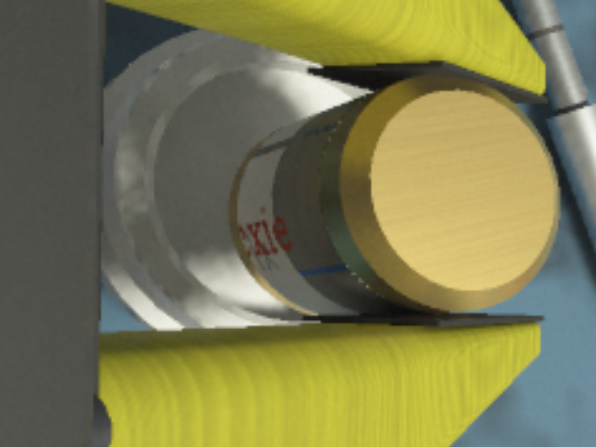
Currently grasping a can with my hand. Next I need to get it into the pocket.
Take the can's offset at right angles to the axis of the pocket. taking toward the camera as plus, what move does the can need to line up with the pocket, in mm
-1.3 mm

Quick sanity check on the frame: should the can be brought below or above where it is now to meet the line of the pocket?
Above

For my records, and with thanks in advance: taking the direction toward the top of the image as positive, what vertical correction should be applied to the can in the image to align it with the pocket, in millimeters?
+4.2 mm
